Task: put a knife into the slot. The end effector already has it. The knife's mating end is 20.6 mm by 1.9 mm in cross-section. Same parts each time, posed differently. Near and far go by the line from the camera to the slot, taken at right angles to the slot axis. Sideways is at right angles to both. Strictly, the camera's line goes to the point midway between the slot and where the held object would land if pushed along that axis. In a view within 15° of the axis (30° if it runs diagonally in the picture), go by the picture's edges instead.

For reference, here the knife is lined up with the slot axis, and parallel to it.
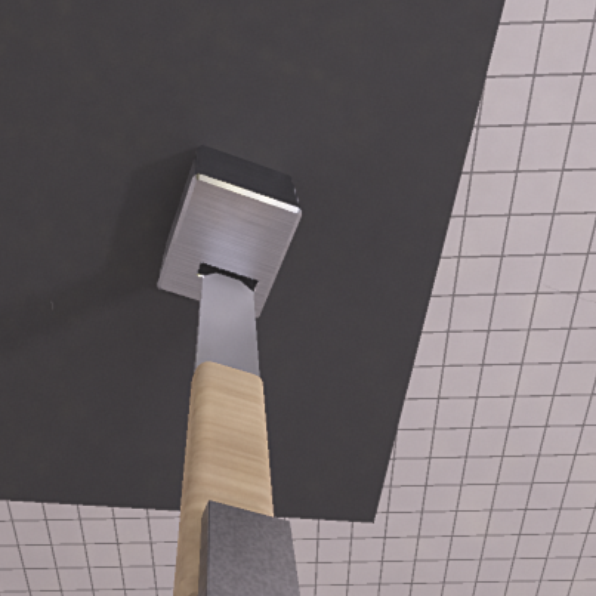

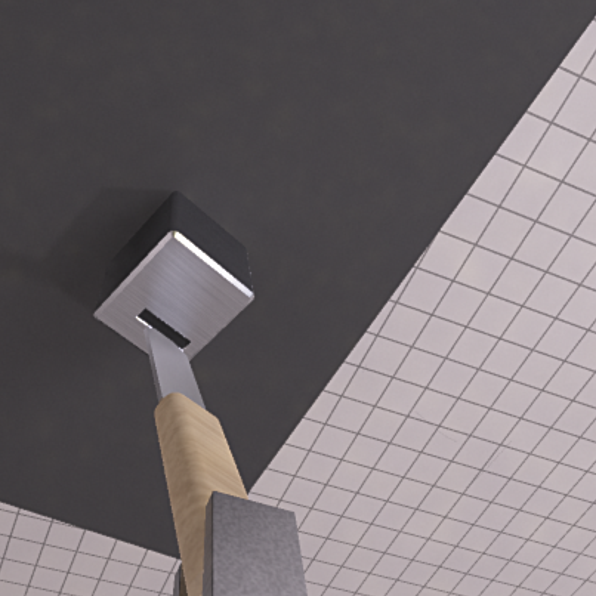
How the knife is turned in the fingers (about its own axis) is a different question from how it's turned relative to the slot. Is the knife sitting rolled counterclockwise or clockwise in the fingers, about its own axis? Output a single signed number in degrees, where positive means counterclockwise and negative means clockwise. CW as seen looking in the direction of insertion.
-23

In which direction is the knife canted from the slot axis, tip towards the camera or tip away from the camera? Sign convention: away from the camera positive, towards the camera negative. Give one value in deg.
+13

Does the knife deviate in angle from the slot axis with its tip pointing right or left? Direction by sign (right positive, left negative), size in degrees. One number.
-7

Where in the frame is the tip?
(163,336)

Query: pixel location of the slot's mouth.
(164,329)

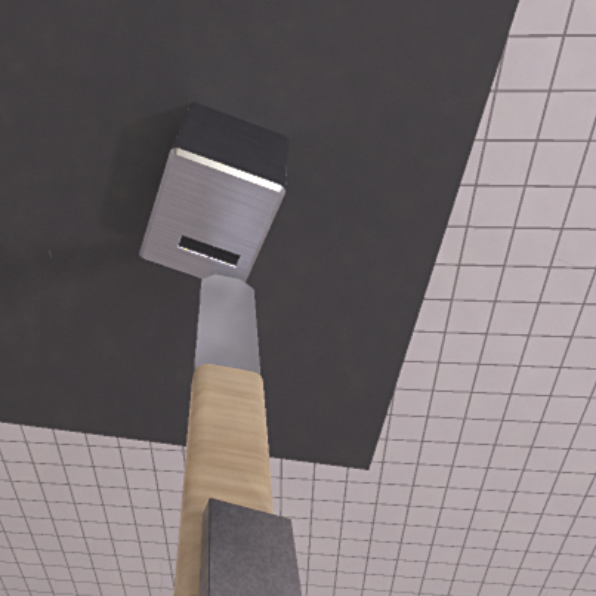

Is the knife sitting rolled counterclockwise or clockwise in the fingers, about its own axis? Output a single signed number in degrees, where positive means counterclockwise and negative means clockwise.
+7

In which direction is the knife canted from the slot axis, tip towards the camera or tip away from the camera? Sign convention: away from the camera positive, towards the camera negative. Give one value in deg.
+11

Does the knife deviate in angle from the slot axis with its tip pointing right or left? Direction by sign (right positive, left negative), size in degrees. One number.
-4

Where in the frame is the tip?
(227,277)

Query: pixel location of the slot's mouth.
(209,251)

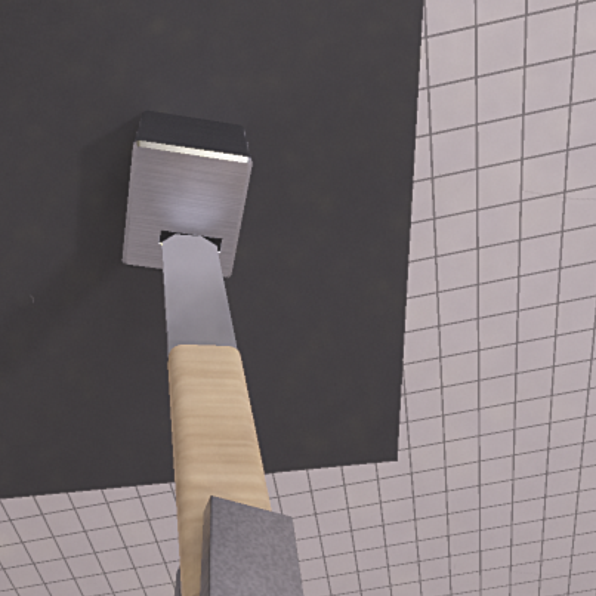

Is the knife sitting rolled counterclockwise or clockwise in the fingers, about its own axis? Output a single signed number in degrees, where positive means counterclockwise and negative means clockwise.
+12

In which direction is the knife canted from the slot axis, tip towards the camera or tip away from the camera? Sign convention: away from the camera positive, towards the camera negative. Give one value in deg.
-4

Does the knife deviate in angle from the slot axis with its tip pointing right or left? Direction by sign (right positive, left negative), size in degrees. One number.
-4

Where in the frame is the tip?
(187,236)

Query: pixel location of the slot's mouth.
(190,241)

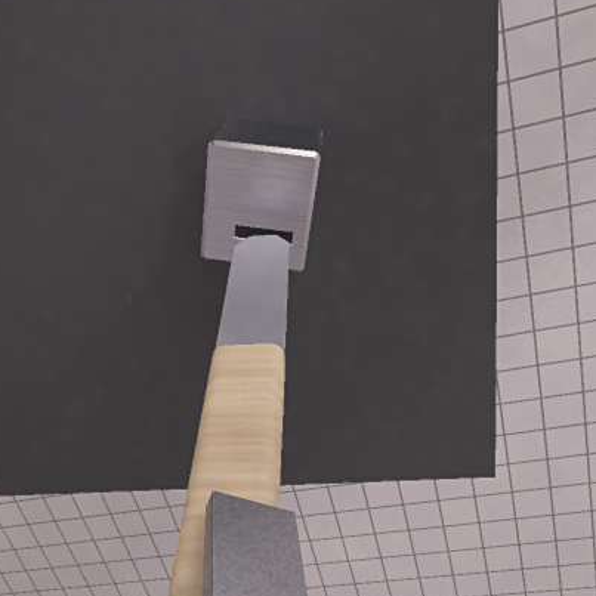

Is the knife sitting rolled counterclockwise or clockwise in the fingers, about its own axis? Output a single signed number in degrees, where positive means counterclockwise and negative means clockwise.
+26

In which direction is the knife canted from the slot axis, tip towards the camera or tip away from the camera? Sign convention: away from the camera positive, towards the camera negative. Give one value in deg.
-7

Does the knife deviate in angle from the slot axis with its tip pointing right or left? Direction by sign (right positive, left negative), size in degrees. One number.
-4

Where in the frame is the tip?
(263,236)

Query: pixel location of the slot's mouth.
(263,234)

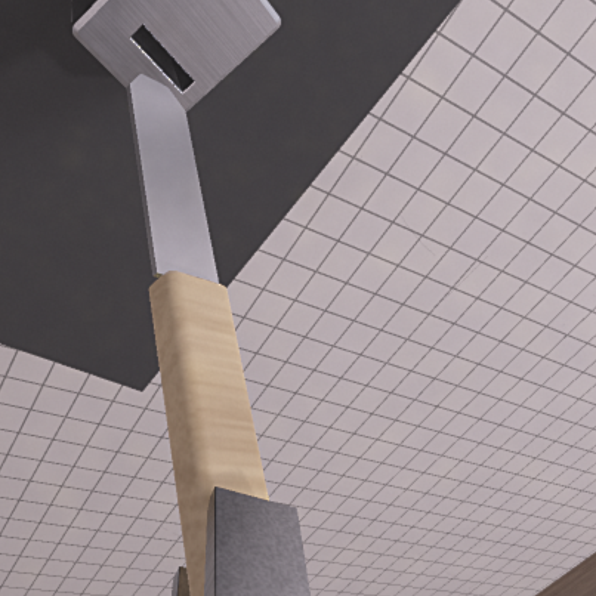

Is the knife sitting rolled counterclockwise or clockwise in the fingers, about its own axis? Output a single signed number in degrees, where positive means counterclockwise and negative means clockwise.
-12

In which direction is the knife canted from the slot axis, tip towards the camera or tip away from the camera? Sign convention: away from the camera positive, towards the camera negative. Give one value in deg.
-20

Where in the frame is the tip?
(153,81)

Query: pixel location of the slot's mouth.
(163,60)

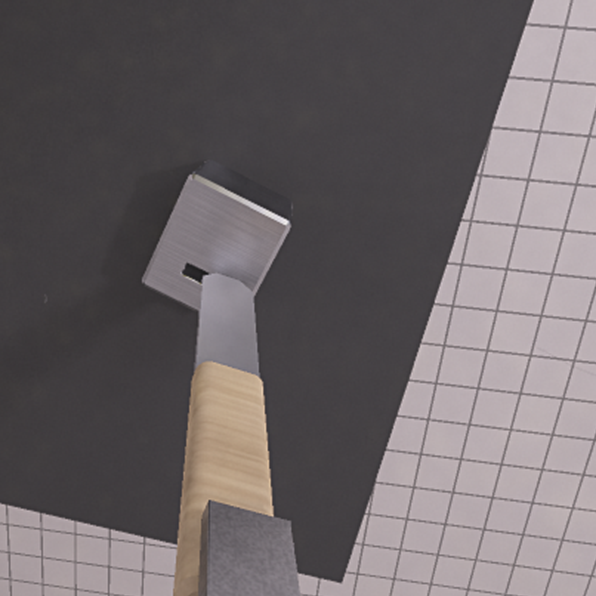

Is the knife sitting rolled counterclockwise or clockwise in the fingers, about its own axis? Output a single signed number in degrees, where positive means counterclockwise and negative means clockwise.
-1

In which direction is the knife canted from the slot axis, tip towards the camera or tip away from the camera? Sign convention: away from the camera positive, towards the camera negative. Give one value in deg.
-5

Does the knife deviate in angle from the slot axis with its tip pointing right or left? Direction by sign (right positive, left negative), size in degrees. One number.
-9

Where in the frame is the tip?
(227,277)

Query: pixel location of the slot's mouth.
(210,281)
